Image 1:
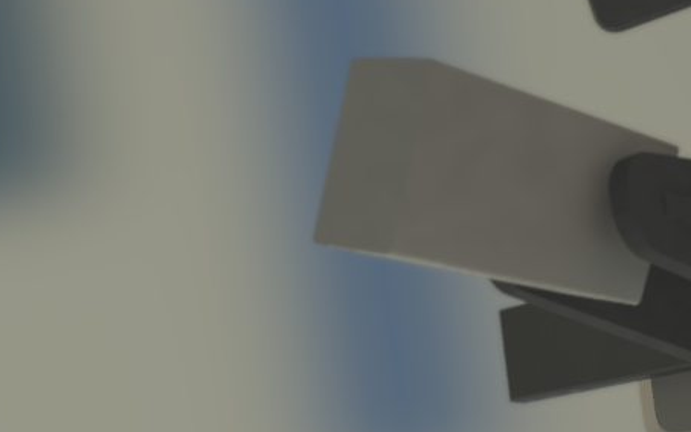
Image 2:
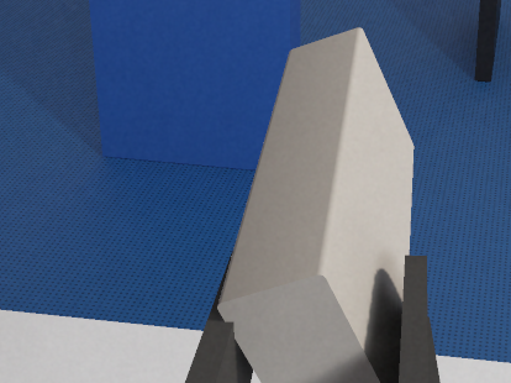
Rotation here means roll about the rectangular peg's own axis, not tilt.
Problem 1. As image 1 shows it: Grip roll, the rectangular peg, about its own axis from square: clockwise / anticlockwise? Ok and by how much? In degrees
clockwise, 22.7°
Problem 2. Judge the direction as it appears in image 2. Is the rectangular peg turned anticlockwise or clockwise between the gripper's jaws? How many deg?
anticlockwise, 22.7°
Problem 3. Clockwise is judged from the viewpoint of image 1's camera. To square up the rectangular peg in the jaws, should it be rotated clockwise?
no
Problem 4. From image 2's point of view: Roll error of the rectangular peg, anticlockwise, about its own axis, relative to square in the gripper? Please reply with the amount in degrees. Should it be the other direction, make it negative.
22.7
